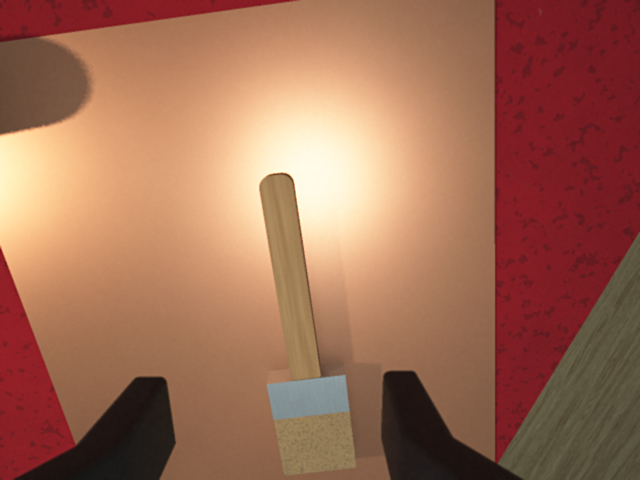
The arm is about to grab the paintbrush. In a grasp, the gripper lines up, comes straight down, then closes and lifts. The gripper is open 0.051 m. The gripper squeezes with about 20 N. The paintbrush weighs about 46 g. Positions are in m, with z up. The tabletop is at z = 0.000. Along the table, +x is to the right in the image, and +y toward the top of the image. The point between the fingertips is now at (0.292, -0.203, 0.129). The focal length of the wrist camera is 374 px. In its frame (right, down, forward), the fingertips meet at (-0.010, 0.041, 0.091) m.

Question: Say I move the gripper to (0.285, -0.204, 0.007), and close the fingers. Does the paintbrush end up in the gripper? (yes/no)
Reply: yes
